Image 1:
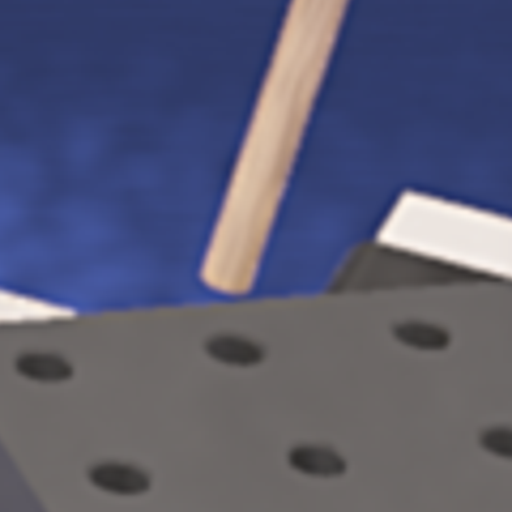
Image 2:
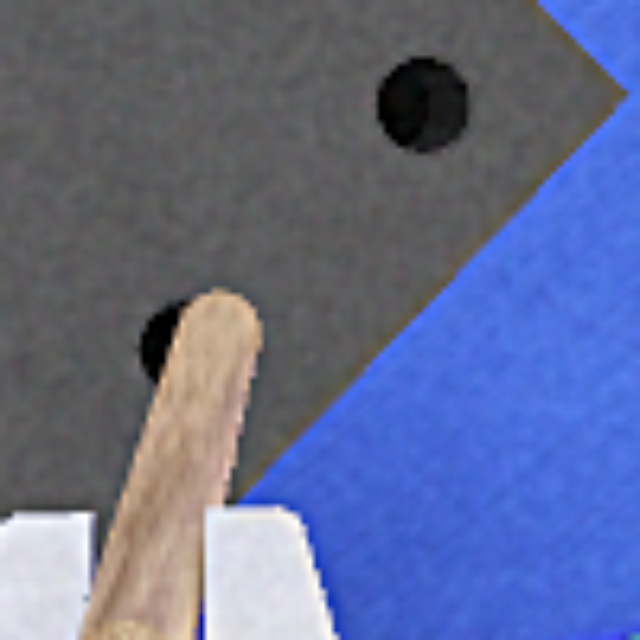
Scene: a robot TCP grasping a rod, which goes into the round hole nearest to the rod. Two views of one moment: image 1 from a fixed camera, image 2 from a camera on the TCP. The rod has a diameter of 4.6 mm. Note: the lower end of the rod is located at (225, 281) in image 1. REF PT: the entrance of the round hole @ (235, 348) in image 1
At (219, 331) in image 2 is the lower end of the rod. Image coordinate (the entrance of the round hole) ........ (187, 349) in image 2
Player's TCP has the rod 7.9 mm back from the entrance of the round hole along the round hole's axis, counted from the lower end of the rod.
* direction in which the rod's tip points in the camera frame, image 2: [0.05, -0.19, 0.98]
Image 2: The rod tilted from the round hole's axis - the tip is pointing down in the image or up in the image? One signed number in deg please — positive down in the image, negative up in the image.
-10
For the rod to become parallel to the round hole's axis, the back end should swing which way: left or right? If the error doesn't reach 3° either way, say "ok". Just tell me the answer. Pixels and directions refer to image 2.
right
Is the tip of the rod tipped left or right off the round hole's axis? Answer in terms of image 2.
right
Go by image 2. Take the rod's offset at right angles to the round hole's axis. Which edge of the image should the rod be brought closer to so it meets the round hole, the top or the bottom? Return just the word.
bottom
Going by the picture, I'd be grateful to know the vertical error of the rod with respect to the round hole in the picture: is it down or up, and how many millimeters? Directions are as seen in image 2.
Up, 1.6 mm
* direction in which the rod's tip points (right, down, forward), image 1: [-0.25, 0.91, 0.34]
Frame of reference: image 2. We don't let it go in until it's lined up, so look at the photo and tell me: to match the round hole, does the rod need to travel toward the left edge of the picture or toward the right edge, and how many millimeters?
Toward the left edge, 1.5 mm
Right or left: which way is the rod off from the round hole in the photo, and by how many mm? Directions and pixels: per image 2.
Right, 1.5 mm
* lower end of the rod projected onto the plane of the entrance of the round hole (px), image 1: (214, 350)
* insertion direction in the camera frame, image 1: [-0.07, 0.90, 0.43]
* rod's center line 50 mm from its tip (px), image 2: (141, 616)
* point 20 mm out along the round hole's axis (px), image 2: (200, 377)
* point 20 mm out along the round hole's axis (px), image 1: (263, 171)
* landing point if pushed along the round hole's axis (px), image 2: (213, 322)
